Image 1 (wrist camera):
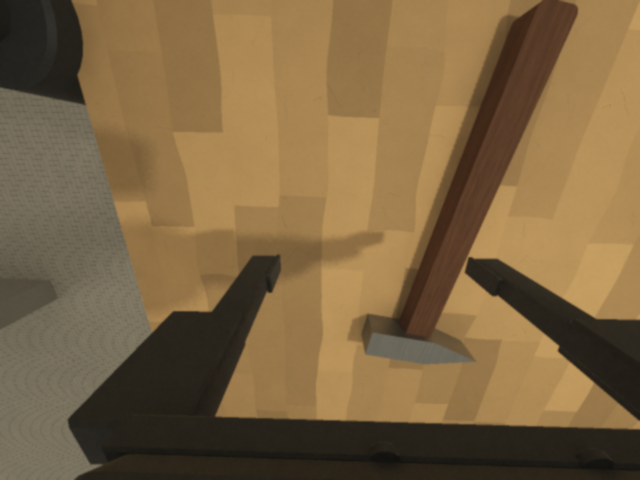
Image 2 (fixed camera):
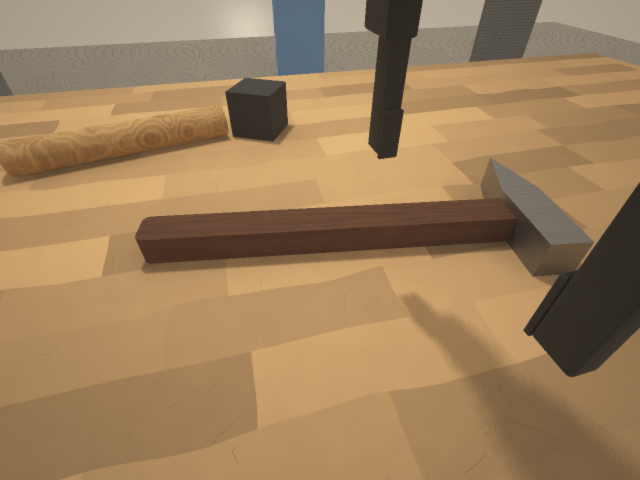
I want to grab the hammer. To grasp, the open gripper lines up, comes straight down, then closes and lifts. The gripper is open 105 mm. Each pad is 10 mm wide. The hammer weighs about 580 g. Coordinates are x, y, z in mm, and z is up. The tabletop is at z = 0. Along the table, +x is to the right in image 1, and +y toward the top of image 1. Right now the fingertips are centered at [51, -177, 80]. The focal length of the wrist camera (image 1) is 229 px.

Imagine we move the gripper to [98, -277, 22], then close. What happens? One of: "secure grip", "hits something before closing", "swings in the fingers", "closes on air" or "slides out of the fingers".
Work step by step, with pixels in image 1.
Open fingertips: [347, 330] and [458, 332]
Their height above the table: 22 mm
Way in: clear.
The fingers overlap it by 5 mm from their tips.
They meet a corner or a slope.
That's too steep for friction to hold.
Answer: slides out of the fingers
